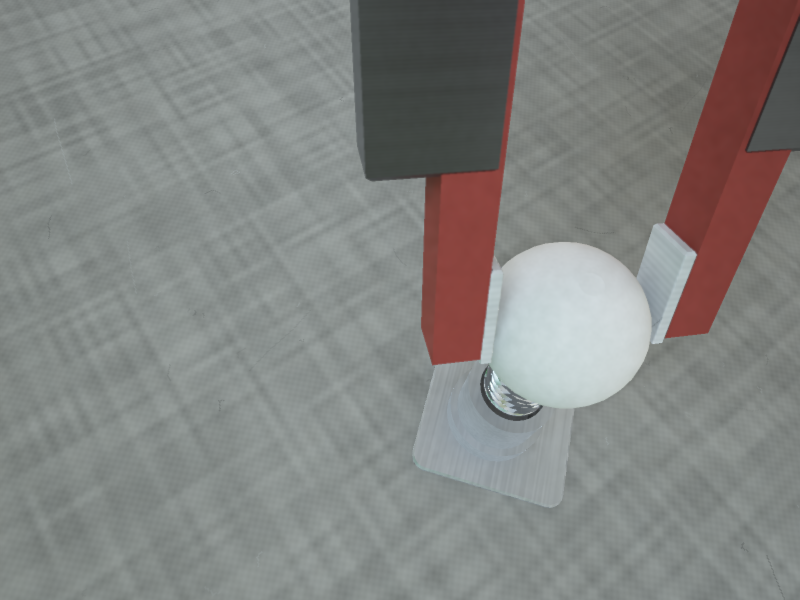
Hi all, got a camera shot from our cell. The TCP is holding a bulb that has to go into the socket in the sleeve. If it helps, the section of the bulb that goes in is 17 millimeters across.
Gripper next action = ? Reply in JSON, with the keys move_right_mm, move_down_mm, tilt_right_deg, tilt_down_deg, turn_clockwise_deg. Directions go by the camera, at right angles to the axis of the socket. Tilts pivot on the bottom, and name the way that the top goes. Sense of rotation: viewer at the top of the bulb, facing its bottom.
{"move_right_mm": 0.1, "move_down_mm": 0.0, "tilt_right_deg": 0, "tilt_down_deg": 0, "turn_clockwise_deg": 0}
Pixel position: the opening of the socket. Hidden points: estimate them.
(513,387)
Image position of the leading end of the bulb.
(514,385)
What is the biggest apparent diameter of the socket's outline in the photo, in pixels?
69
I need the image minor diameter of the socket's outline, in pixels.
61
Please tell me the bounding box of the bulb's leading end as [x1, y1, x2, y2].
[485, 358, 543, 414]
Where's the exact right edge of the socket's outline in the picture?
(546,388)
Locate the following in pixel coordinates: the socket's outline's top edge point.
(510,356)
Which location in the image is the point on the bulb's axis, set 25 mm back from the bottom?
(543,348)
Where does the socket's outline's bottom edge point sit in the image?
(516,420)
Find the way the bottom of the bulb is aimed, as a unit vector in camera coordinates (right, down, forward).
[-0.07, 0.47, 0.88]
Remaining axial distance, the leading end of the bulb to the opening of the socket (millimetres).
1.8 mm
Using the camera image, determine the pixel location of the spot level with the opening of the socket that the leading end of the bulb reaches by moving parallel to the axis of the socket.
(512,387)
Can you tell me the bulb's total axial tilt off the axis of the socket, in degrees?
0.4
